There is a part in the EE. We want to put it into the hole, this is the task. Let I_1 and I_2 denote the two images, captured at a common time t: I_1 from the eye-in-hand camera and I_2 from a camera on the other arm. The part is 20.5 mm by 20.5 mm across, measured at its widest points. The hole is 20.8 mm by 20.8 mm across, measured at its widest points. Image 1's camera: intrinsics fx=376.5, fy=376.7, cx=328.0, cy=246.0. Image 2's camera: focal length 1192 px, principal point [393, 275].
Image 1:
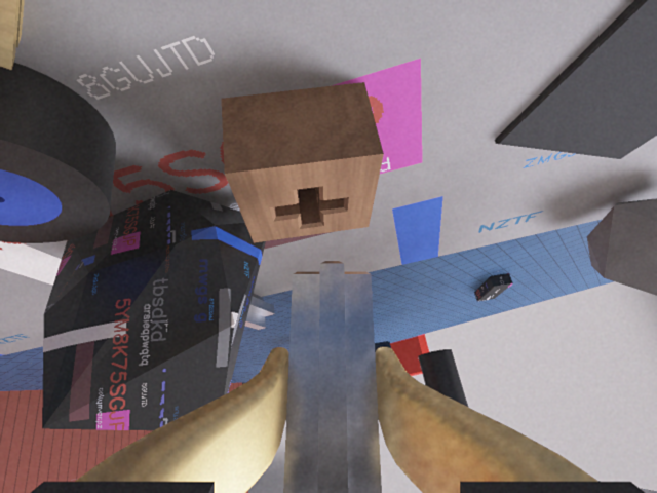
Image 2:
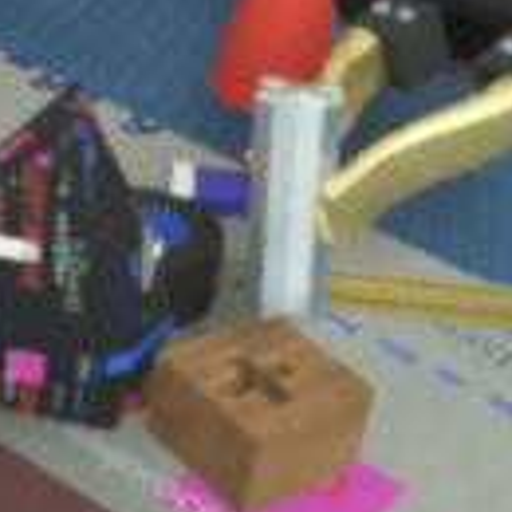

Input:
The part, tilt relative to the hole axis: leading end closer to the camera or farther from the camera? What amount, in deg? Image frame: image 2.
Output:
closer, 6°
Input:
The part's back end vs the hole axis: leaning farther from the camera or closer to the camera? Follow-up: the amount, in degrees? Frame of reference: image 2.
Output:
farther, 6°
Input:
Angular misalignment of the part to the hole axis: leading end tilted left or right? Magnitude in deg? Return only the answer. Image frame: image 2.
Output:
right, 6°
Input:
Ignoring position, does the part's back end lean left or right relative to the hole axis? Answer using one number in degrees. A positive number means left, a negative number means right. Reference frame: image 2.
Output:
6
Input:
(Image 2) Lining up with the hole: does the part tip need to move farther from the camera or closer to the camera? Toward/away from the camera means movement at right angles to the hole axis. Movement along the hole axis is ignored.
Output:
farther
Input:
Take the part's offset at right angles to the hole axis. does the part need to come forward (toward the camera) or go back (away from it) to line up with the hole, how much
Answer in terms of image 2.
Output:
back, 1.4 mm
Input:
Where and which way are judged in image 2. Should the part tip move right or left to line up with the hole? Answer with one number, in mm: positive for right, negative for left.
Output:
-3.0
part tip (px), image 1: [331, 273]
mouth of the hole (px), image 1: [310, 209]
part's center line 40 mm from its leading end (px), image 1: [332, 440]
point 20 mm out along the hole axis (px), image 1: [319, 272]
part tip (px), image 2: [284, 308]
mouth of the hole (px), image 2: [259, 374]
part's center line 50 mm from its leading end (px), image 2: [298, 104]
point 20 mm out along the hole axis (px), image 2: [272, 307]
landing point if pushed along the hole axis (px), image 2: [270, 380]
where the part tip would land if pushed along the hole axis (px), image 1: [320, 206]
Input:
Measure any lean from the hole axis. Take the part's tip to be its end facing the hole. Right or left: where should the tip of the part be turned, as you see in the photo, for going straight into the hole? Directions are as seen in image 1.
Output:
left
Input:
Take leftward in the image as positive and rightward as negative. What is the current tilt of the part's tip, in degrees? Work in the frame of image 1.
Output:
-9°
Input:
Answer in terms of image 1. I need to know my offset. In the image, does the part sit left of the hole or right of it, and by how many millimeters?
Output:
Right of it, 3.2 mm
